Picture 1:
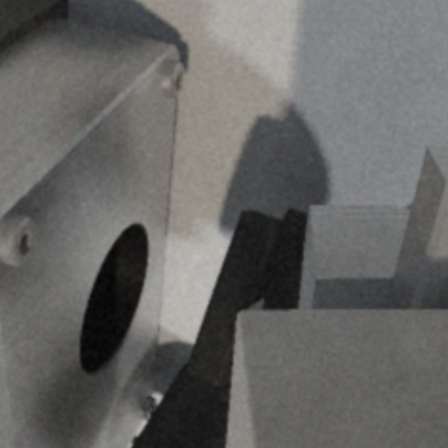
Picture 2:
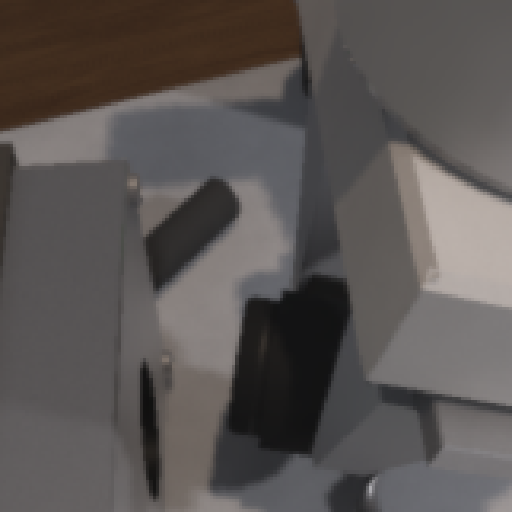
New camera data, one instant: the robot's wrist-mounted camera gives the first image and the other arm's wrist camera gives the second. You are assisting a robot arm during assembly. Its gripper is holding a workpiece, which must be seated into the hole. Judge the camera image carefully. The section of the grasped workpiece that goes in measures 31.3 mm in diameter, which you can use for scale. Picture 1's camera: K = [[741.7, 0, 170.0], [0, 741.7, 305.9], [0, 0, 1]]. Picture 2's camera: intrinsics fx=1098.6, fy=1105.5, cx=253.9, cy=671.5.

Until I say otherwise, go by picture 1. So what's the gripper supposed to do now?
Tilt the workpiece's rear end 12 degrees toward the viewer, pivoting on its leading end. Move the workpiece 7.6 mm toward the bottom of the picture and 13.1 mm away from the viewer. Then push it straight in.
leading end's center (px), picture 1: (214, 289)
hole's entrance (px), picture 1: (116, 300)
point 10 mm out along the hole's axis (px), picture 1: (162, 315)
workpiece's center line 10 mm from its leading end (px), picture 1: (267, 308)
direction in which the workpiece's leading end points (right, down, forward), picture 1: [-0.94, -0.33, 0.03]
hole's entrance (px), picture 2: (150, 431)
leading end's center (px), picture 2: (237, 364)
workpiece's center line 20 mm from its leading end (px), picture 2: (321, 378)
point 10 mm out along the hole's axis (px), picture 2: (193, 429)
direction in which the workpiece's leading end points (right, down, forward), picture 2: [-0.99, -0.16, -0.01]
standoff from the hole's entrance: 21.0 mm
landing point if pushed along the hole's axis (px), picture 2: (148, 370)
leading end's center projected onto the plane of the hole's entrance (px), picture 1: (108, 256)
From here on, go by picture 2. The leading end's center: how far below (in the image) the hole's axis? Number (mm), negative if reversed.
-13.8
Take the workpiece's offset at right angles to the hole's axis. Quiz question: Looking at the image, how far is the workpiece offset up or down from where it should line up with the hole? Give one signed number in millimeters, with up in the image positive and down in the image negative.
+13.8 mm
